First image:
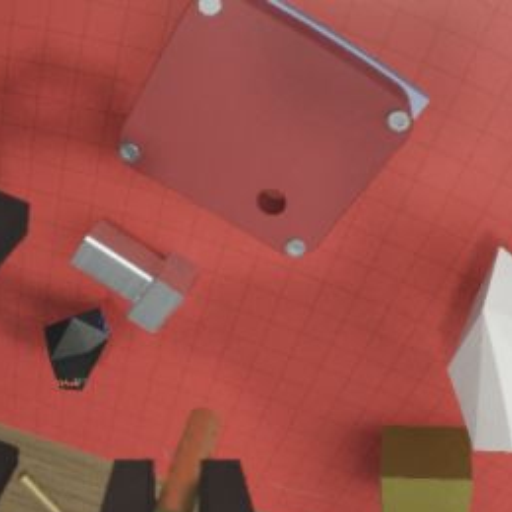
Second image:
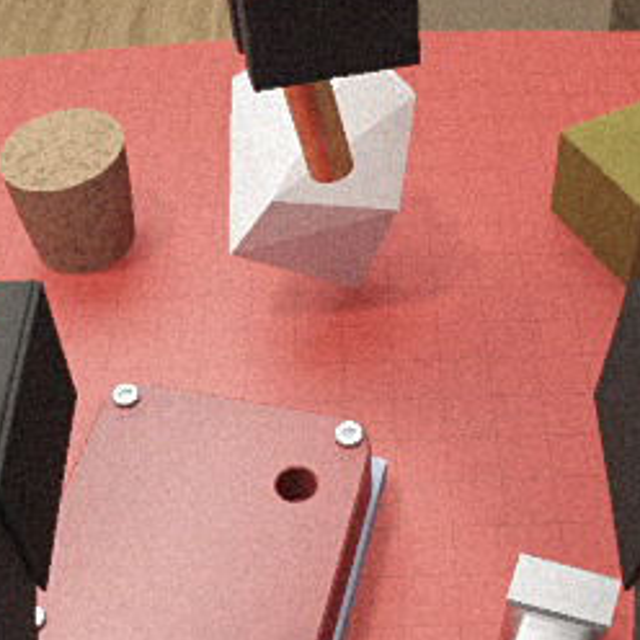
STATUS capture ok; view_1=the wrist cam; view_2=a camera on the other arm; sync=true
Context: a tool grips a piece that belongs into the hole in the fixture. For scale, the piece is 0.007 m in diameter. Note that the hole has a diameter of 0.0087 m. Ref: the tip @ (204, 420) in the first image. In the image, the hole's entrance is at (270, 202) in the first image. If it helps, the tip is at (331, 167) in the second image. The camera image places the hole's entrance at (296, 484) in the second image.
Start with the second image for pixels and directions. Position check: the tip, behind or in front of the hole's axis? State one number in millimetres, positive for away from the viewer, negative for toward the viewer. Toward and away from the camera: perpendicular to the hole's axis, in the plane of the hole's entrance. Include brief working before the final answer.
The second image: tip at (331, 167), hole at (296, 484)
The first image: tip at (204, 420), hole at (270, 202)
Let g be the gap along the axis, d the offset away from the second image's camera, and s the offset to the right in the second image
s ≈ 11.5 mm
In the second image it looks 46.2 mm out along the axis: 0.55 g + 0.84 d - 0.04 s = 46.2
In the first image it looks 1.5 mm across the axis (right is positive): 1.0 d + 0.07 s = 1.5
Solving: g = 83.8 mm, d = 0.7 mm
So: 0.7
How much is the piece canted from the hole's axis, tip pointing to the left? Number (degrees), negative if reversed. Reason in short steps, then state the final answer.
Tip at (331, 167)
10 mm back along its center line: (316, 117)
If it were straight, that would be at (327, 115)
The difference has a component of 11.8 px to the left
At about 6.92 px/mm, that's 11.8 / 6.92 = 1.7 mm
Its back end leans asin(1.7 / 10) = 10° that way, so its tip points to the right
So: -10
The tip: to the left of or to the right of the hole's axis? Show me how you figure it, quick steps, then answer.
Tip at (331, 167), hole at (296, 484)
Gap along the axis ≈ 84.1 mm
Pushed straight in, it lands at (350, 475)
Its miss has a component of 54.8 px to the right
Scale that way ≈ 4.76 px/mm
Offset = 54.8 / 4.76 = 11.5 mm
So: Right
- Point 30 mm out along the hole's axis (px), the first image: (254, 250)
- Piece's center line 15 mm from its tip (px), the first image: (189, 463)
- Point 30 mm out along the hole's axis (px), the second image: (284, 397)
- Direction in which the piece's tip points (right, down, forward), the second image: [0.21, 0.59, 0.78]
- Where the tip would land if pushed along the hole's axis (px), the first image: (265, 235)
